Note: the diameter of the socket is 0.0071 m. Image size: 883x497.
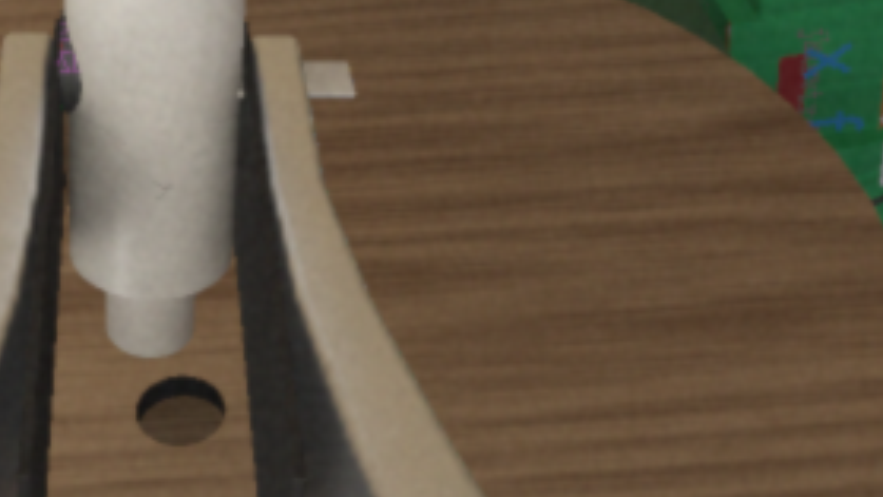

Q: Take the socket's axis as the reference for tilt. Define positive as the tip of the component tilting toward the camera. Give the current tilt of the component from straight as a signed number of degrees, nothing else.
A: 6.1

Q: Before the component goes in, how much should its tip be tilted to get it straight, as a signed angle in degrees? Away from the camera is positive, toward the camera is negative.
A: +6.1°

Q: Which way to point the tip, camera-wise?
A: Away from the camera.

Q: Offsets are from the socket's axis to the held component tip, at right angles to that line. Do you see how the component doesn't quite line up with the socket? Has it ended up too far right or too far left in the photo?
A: It's ended up too far left.

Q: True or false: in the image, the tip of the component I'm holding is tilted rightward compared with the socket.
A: False

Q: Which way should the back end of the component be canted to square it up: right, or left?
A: It should be canted left.
